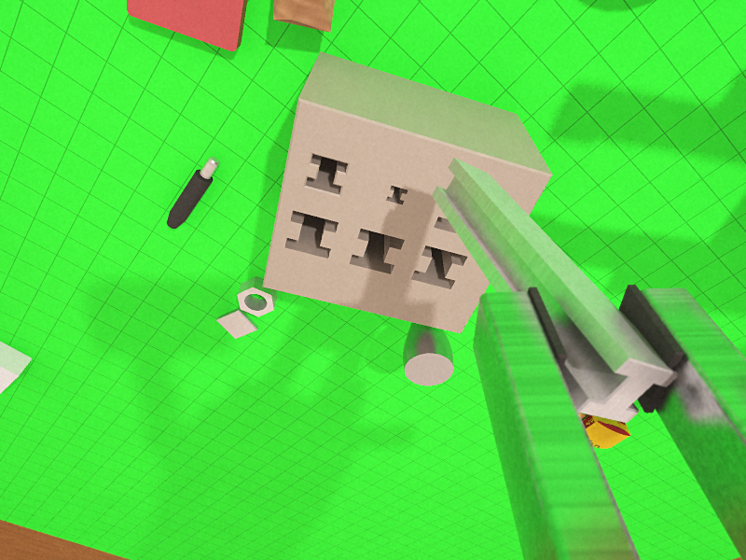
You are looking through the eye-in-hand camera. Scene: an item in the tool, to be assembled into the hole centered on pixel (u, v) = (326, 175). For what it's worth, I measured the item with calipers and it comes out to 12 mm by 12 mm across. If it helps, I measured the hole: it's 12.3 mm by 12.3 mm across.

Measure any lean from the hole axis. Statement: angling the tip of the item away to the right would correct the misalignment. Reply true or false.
true

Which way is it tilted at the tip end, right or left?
left

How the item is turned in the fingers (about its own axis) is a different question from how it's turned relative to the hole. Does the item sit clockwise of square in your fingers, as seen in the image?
Yes

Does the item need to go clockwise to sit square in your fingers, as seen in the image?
No

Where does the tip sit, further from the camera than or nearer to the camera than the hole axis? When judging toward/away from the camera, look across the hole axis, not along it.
Nearer

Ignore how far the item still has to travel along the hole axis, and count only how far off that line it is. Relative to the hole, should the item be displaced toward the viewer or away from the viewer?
Away from the viewer

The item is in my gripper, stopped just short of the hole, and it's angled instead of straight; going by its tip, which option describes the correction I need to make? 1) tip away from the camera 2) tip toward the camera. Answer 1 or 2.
2

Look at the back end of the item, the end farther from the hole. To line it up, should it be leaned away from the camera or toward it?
Away

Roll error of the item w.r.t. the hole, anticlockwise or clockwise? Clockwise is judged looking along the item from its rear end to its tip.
Clockwise

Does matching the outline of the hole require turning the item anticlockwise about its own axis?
Yes

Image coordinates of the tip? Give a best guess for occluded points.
(459, 183)

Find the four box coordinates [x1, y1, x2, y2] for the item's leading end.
[433, 157, 485, 208]

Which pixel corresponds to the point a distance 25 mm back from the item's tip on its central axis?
(495, 228)

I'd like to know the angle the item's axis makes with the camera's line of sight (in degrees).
33

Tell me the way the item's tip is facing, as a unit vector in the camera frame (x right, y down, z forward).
[-0.20, -0.58, 0.79]

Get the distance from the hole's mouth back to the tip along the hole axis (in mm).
28.5

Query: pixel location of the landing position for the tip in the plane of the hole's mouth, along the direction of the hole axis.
(449, 143)

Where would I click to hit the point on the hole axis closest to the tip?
(316, 218)

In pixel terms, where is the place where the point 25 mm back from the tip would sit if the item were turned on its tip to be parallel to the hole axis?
(471, 232)

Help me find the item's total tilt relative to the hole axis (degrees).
13
